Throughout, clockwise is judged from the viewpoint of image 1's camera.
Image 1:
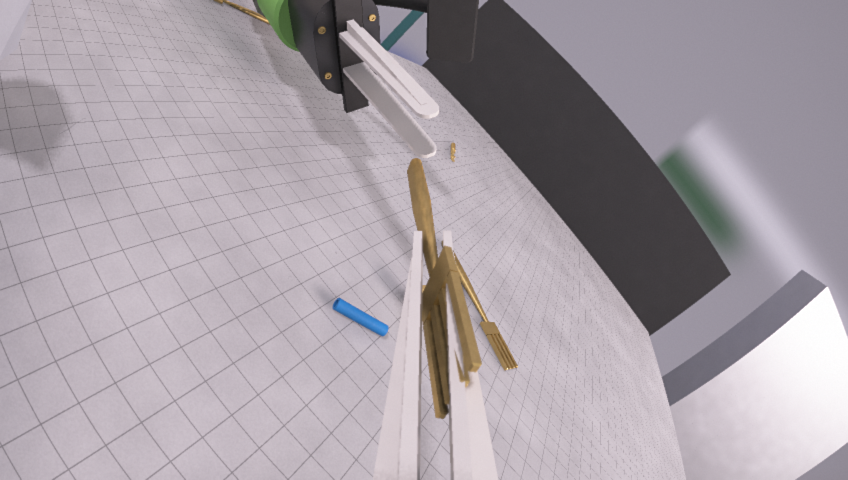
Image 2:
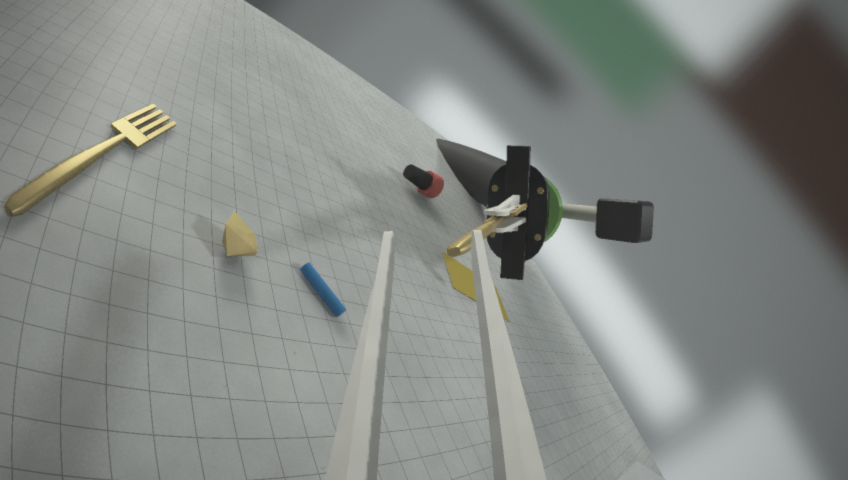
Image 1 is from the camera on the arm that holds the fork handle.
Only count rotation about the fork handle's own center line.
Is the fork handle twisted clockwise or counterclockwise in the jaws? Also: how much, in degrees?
clockwise, 21.1°

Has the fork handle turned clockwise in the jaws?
yes
